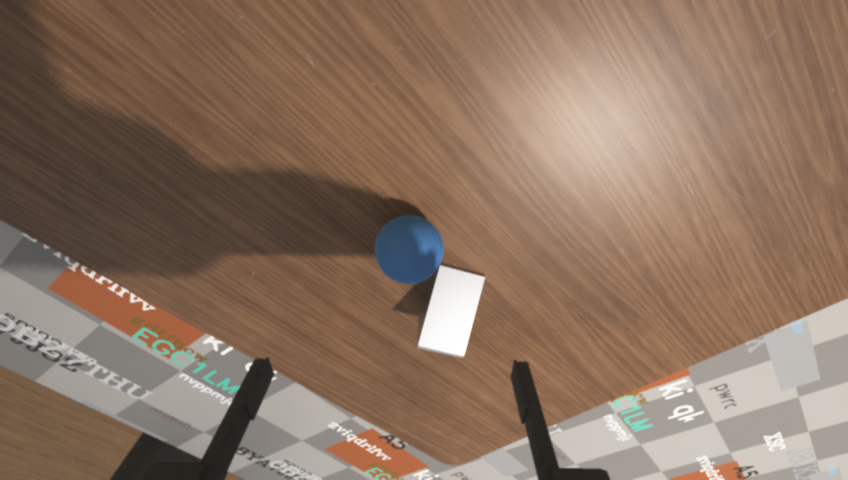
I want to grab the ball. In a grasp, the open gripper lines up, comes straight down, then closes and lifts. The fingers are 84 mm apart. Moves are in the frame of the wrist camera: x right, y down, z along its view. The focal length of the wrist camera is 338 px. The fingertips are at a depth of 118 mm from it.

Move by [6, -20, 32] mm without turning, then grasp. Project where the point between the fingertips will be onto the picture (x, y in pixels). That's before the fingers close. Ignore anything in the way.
[411, 295]

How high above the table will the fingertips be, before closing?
28 mm

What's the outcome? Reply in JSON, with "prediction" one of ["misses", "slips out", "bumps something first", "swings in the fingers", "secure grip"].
{"prediction": "misses"}

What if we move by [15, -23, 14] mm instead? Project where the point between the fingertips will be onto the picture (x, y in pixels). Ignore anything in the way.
[434, 295]

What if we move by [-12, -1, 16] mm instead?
[366, 349]

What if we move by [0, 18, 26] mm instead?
[397, 386]

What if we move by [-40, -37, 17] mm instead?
[294, 259]

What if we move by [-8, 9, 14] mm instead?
[373, 375]

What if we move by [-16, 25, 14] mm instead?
[353, 417]

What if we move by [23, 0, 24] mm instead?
[450, 345]

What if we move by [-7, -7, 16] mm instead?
[377, 334]
